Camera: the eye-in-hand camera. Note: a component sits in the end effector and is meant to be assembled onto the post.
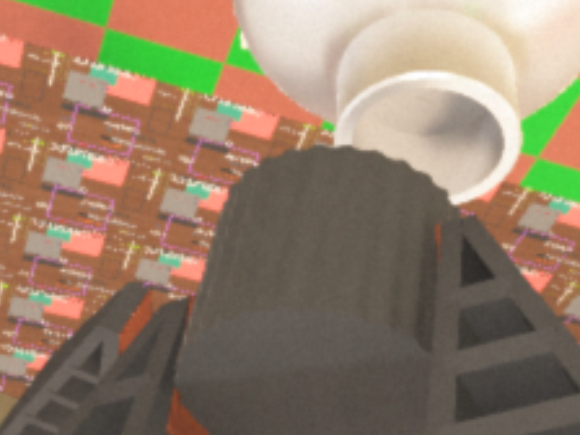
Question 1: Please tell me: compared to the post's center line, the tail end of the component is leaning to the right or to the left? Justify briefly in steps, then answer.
Leading end at [344, 236]
20 mm back along its center line: [324, 354]
If it were straight, that would be at [337, 357]
The difference has a component of 13.3 px to the left
At about 8.09 px/mm, that's 13.3 / 8.09 = 1.6 mm
Its tail end leans asin(1.6 / 20) = 5° that way, so its leading end points to the right
Answer: left
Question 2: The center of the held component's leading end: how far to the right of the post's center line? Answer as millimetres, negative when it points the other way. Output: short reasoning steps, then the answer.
Leading end at [344, 236], post at [428, 146]
Gap along the axis ≈ 20.5 mm
Pushed straight on, it lands at [349, 134]
Its miss has a component of 78.9 px to the left
Scale that way ≈ 6.54 px/mm
Offset = 78.9 / 6.54 = 12.1 mm
Answer: -12.1
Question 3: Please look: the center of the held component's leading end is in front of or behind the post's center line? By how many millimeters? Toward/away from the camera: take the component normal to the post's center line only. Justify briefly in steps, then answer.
Leading end at [344, 236], post at [428, 146]
Gap along the axis ≈ 20.5 mm
Pushed straight on, it lands at [349, 134]
Its miss has a component of 11.1 px toward the viewer
Scale that way ≈ 4.74 px/mm
Offset = 11.1 / 4.74 = 2.3 mm
Answer: 2.3 mm in front
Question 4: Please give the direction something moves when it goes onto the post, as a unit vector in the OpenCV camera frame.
[-0.03, -0.69, 0.73]
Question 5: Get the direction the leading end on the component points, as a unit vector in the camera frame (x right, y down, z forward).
[0.06, -0.67, 0.74]
